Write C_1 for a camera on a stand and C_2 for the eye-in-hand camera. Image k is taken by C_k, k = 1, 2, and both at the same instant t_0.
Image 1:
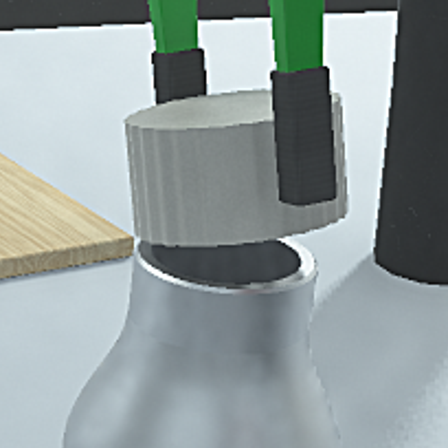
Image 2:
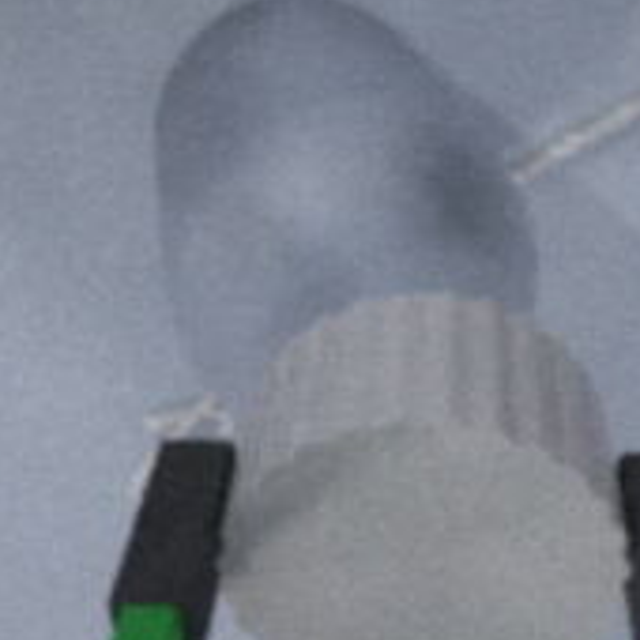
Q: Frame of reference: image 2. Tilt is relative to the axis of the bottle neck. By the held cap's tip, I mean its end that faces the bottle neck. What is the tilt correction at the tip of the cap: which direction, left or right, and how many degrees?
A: Left, 15°
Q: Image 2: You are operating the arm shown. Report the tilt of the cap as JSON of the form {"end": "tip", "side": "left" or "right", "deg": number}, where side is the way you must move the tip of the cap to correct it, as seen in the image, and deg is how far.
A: {"end": "tip", "side": "left", "deg": 15}
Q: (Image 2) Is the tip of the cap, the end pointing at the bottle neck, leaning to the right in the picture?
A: Yes
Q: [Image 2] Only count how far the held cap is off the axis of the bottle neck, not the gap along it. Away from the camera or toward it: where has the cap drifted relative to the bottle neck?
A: Toward it
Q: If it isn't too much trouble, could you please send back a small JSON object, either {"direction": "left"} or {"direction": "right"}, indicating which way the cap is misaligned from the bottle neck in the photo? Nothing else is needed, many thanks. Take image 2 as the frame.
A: {"direction": "right"}
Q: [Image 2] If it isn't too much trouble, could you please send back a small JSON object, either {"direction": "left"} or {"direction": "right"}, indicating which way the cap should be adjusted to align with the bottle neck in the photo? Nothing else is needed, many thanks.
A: {"direction": "left"}
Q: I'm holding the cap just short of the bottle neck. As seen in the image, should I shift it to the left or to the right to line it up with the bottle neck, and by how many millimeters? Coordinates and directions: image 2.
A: To the left, 1.0 mm
